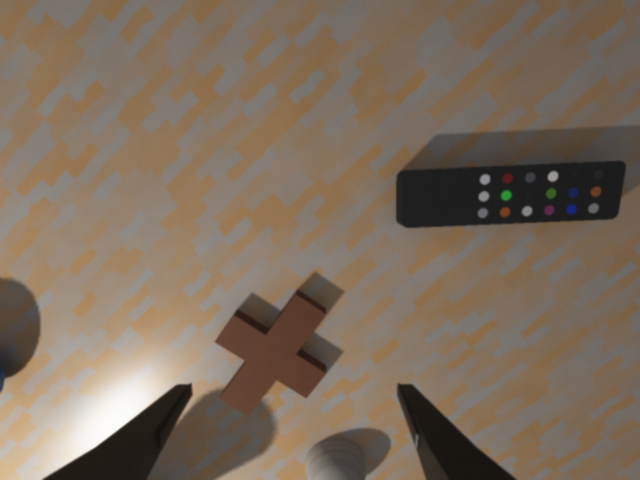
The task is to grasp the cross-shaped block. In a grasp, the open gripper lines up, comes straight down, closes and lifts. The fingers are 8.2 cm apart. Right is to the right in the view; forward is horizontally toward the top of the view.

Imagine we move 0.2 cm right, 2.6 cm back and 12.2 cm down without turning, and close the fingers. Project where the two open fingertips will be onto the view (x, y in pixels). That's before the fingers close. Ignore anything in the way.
[260, 314] and [360, 314]

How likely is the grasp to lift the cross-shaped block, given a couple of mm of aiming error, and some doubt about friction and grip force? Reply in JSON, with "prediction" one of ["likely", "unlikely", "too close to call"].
{"prediction": "too close to call"}

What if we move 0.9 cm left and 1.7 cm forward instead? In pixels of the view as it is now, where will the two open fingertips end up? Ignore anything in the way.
[165, 350] and [376, 350]

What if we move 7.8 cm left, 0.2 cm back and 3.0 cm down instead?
[61, 350] and [224, 349]
